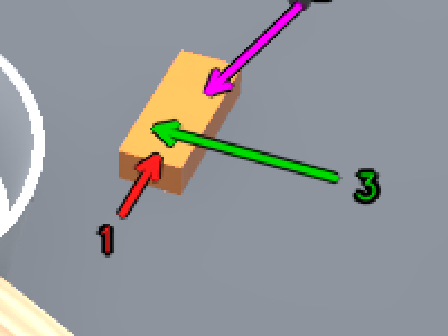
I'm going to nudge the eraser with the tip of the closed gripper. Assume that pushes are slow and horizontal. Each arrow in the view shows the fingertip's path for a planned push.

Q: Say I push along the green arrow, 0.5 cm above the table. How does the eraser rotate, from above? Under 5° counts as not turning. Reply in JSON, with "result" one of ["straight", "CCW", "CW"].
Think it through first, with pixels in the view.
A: The push goes from [335, 178] to [156, 128].
In the view, it goes mostly left.
The center of mass is at [181, 121].
The push's line passes below the center of mass.
Pushing left, below the center of mass, turns it clockwise.
Answer: {"result": "CW"}
